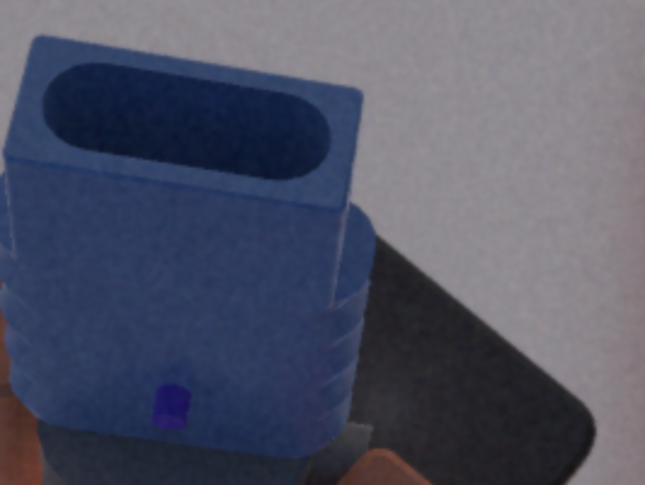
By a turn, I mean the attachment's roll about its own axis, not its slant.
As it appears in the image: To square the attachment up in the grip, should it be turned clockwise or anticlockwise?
Clockwise
